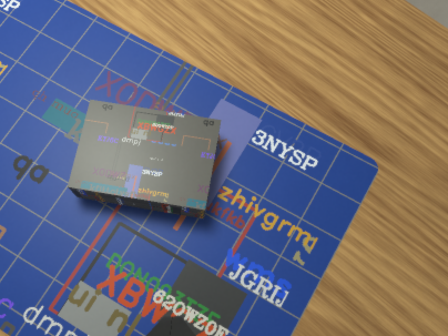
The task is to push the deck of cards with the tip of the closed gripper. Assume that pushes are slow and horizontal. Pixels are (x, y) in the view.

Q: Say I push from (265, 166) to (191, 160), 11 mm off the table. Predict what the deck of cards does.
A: It slides along with almost no turn.
